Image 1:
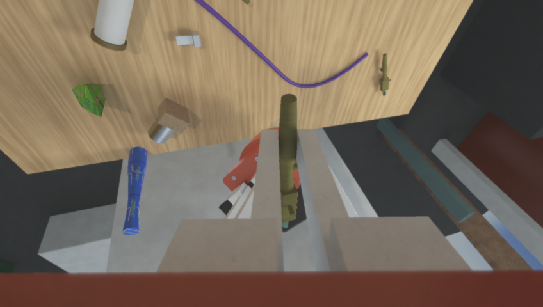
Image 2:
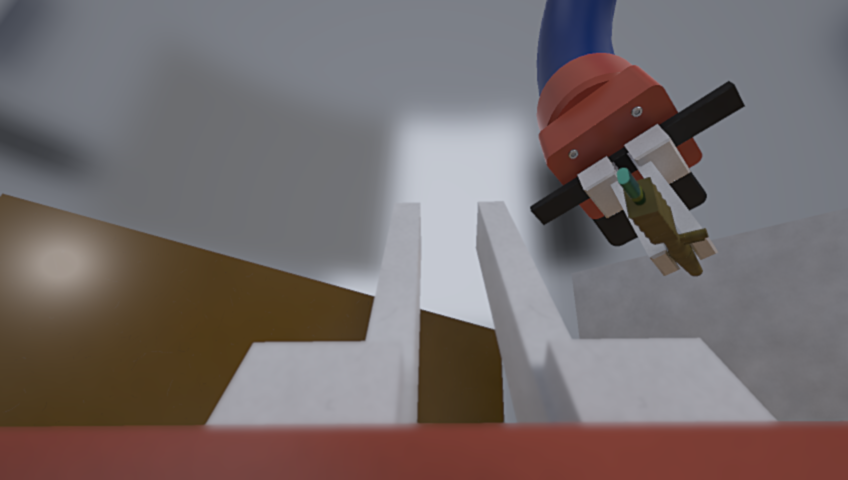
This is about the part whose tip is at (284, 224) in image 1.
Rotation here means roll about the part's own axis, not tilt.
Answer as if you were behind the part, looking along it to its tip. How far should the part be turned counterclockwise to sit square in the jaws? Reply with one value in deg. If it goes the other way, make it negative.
-16
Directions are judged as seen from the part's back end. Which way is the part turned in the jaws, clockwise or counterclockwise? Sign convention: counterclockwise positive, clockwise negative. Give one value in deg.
+16
